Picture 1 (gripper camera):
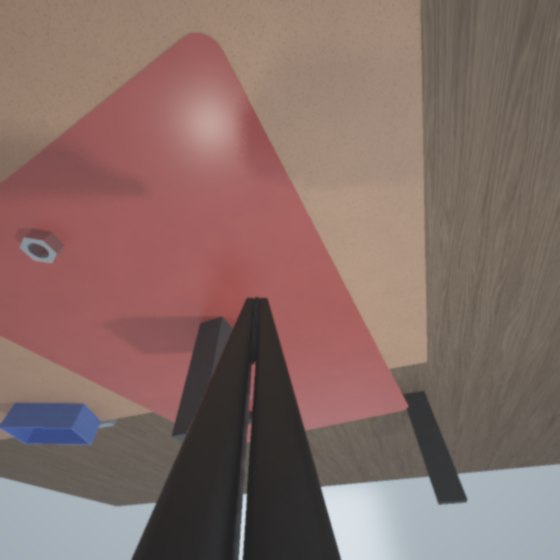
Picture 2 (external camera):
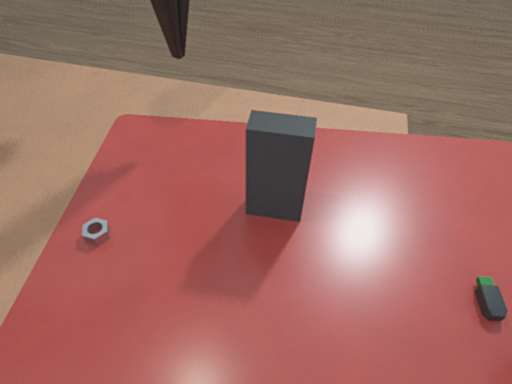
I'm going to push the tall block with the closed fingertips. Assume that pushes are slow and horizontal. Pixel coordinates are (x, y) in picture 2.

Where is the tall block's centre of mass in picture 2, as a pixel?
(277, 170)
